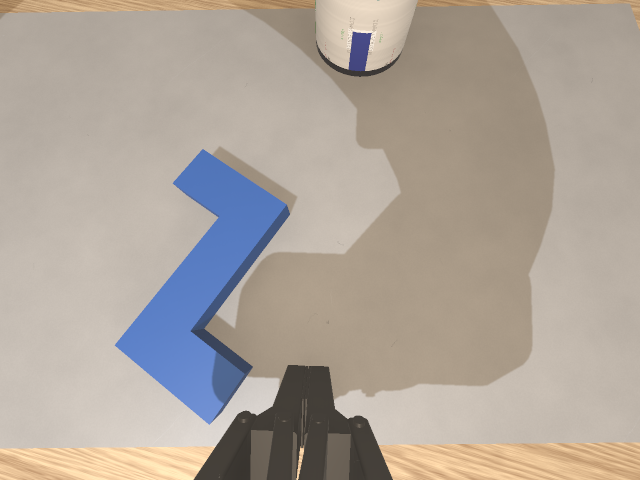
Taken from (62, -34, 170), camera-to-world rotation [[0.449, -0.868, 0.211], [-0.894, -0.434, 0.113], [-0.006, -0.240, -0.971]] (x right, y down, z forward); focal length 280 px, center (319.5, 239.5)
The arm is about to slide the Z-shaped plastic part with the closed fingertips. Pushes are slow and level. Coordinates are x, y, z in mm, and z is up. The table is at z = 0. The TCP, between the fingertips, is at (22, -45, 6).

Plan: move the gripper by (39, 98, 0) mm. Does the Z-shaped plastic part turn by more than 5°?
No.

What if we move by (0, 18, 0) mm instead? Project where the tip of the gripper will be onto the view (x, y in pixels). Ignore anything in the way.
(278, 370)

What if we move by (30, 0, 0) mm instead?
(332, 333)

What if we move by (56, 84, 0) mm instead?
(226, 228)
